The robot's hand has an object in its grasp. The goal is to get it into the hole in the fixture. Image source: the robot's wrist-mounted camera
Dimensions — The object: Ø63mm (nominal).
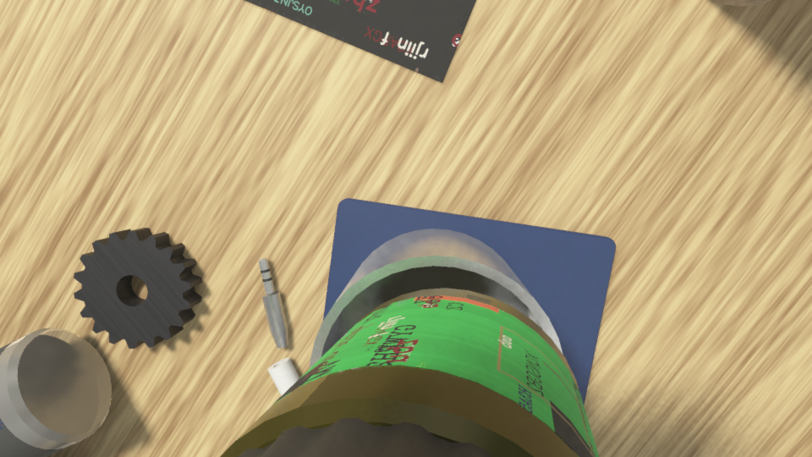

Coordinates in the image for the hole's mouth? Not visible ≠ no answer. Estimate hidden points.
[435, 381]
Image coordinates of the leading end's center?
[449, 410]
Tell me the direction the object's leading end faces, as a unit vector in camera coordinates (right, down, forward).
[0.21, -0.11, 0.97]
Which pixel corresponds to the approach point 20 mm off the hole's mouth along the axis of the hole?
[437, 418]
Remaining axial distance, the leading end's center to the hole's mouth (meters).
0.0120 m
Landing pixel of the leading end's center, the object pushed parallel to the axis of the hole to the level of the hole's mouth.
[447, 389]
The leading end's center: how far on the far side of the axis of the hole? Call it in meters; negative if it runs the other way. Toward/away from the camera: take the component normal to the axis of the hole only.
0.0023
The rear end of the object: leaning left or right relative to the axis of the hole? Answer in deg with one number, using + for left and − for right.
9
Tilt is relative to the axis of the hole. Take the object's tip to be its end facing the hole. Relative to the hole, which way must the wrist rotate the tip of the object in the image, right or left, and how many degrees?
Left, 9 degrees
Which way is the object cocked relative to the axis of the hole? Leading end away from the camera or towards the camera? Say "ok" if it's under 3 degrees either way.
ok
